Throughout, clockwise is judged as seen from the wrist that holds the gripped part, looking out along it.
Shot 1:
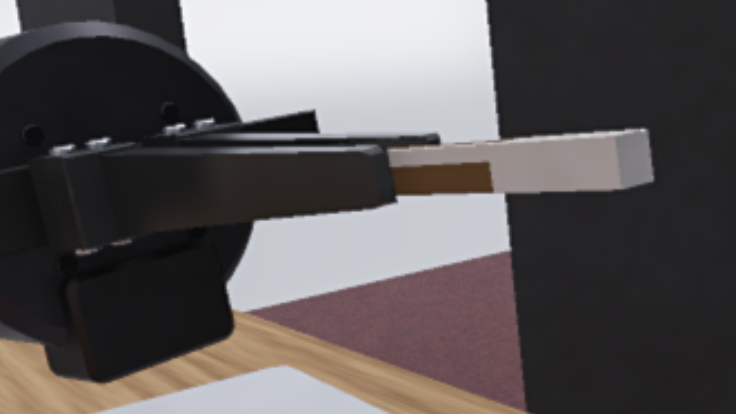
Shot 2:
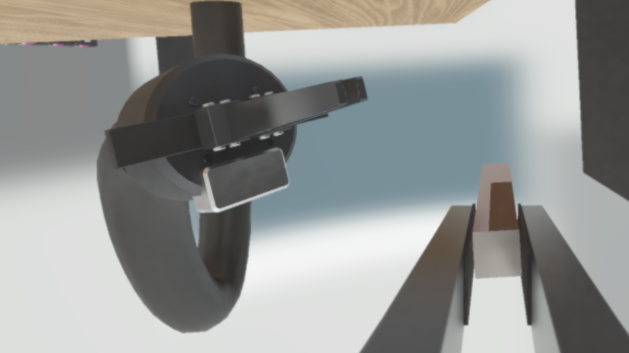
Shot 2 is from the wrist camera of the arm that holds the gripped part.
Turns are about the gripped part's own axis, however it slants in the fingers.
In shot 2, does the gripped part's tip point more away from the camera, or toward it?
away
